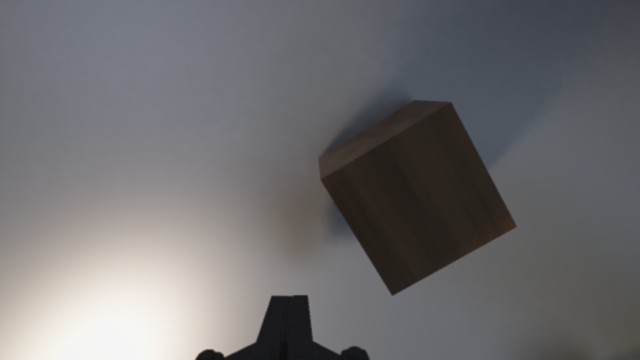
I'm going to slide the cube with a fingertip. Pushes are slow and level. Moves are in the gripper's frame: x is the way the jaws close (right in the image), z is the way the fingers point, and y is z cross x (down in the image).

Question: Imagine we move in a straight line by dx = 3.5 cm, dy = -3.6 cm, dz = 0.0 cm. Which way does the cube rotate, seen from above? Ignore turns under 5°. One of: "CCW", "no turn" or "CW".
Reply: no turn

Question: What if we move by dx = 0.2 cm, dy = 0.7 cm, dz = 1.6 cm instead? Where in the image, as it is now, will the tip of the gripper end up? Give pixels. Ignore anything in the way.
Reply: (297, 309)

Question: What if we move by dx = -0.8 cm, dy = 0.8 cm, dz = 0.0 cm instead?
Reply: (270, 332)

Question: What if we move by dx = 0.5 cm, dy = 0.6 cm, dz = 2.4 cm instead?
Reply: (303, 298)
